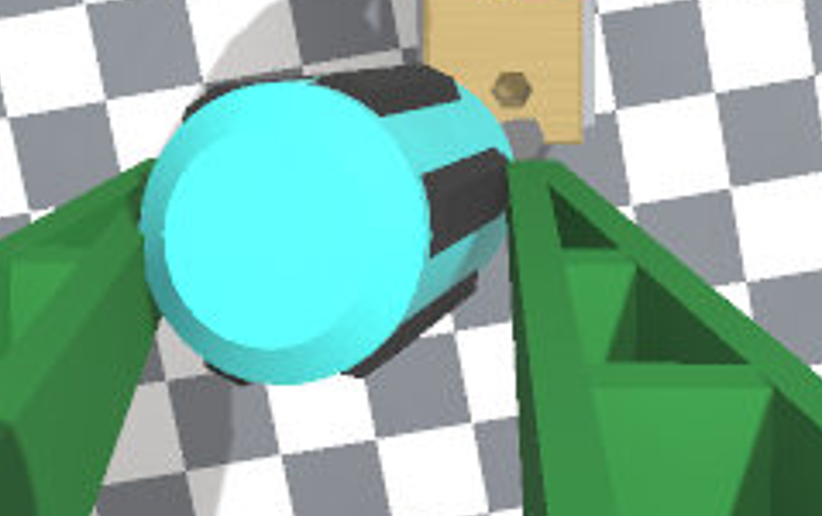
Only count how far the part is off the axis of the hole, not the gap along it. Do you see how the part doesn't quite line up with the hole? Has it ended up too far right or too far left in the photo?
It's ended up too far right.
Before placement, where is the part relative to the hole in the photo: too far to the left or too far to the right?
It's too far to the right.
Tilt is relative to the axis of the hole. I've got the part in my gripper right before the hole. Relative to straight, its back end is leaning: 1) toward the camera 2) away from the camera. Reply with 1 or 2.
1
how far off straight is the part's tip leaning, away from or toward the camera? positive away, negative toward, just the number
+14.9°
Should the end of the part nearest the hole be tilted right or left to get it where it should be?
left
